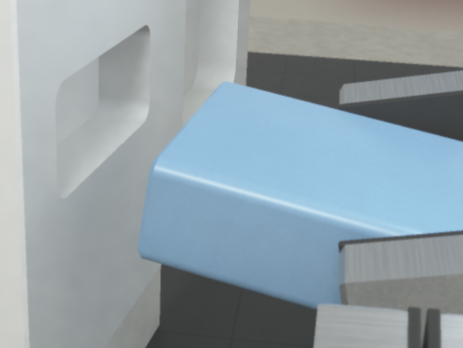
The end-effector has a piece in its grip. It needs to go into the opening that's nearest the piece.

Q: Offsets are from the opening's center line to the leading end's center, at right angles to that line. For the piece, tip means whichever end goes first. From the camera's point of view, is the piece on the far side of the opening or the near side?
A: The near side
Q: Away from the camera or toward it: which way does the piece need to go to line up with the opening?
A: away
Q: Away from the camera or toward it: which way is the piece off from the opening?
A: toward
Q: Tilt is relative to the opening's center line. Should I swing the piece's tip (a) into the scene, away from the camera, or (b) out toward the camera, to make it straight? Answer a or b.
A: a
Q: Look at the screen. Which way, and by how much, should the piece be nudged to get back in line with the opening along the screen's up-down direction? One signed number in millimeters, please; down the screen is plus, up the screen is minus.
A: -9.7 mm
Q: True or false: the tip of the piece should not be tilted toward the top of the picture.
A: True
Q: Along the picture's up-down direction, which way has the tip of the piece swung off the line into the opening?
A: Upward
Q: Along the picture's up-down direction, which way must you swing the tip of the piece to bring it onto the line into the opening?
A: Downward
